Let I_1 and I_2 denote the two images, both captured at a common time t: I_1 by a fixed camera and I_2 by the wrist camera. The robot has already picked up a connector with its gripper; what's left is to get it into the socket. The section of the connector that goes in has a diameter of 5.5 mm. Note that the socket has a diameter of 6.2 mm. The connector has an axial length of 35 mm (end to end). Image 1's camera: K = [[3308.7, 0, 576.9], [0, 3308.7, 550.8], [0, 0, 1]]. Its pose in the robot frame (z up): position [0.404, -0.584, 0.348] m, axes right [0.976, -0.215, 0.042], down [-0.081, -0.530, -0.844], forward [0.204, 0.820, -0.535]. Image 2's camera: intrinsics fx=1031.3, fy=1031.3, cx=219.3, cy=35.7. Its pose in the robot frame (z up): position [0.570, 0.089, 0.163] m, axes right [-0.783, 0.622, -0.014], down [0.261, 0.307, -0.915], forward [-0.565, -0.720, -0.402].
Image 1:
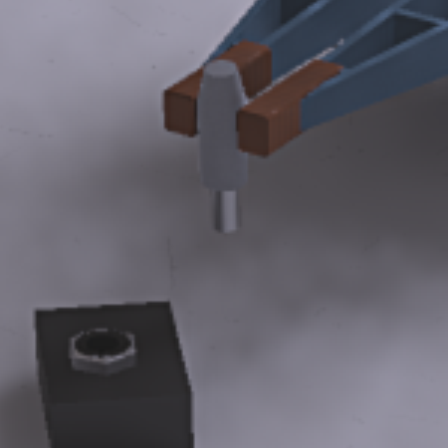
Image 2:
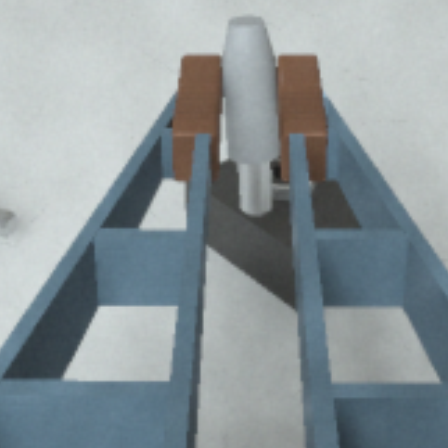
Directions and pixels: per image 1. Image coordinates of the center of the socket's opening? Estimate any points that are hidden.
[102, 343]

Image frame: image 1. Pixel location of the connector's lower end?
[225, 228]

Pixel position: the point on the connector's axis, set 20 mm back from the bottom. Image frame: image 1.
[222, 136]

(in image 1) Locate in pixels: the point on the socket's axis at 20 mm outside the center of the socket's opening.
[98, 246]

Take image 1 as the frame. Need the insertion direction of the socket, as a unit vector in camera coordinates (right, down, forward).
[-0.04, 0.84, 0.53]

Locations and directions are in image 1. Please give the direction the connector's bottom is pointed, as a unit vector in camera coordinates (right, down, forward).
[-0.04, 0.78, 0.62]

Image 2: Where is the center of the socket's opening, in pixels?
[286, 172]

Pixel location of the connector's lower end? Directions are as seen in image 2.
[256, 210]

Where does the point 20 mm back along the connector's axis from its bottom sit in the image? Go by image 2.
[250, 103]

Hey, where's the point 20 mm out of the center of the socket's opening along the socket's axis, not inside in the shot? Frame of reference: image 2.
[287, 85]

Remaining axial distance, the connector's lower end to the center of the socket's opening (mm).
11.7 mm

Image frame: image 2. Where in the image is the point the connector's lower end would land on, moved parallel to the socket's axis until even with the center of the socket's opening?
[256, 266]

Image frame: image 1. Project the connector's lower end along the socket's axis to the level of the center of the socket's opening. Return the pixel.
[226, 283]

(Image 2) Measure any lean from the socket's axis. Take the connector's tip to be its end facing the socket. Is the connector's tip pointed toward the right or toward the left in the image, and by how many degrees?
Toward the right, 3°

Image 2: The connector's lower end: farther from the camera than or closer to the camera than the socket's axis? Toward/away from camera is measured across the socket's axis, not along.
closer

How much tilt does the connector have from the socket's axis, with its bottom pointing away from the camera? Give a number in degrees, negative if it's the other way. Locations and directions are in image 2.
-6

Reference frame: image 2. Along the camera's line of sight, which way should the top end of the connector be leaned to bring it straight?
Toward the camera

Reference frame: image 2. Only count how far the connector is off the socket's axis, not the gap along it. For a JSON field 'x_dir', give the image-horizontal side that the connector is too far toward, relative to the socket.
left

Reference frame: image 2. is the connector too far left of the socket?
yes
